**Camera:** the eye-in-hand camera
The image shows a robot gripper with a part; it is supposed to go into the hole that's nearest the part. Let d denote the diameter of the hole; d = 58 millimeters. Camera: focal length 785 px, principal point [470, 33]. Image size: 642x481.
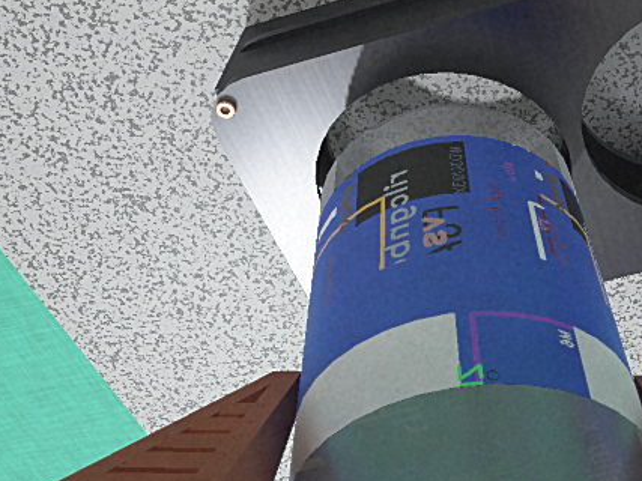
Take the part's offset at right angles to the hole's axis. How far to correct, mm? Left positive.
1 mm
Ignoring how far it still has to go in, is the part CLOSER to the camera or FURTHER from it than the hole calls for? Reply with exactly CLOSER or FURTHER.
CLOSER
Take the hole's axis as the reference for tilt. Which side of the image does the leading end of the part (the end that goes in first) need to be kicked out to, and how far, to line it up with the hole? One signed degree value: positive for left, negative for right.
-4°
